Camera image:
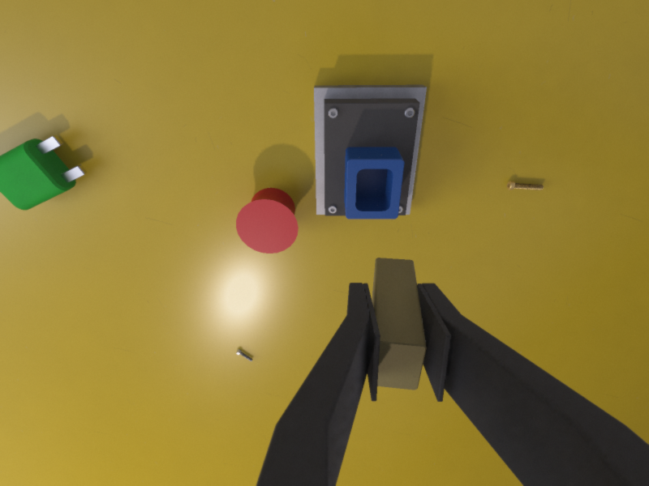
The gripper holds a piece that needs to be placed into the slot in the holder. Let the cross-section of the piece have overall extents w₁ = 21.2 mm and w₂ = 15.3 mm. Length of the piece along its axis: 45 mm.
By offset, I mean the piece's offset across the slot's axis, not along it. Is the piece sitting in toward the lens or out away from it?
out
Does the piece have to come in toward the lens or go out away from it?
in
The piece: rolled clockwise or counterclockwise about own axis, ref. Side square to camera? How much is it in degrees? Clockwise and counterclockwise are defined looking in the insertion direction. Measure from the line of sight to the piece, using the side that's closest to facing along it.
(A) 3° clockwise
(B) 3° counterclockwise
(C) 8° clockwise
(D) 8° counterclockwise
C
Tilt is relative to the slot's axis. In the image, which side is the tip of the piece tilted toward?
Right
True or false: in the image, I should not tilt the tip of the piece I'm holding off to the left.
False
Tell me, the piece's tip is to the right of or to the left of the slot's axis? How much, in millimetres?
left, 2.0 mm
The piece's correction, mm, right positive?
2.0 mm
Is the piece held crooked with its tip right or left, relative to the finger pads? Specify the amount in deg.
right, 7°
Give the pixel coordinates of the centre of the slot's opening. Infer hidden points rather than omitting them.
(373, 190)
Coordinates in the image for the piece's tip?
(392, 279)
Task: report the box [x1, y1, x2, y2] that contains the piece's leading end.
[371, 256, 414, 299]
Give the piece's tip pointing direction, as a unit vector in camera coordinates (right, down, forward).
[0.12, -0.53, 0.84]
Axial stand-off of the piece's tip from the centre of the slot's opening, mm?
77.4 mm
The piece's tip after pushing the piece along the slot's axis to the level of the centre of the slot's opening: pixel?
(372, 200)
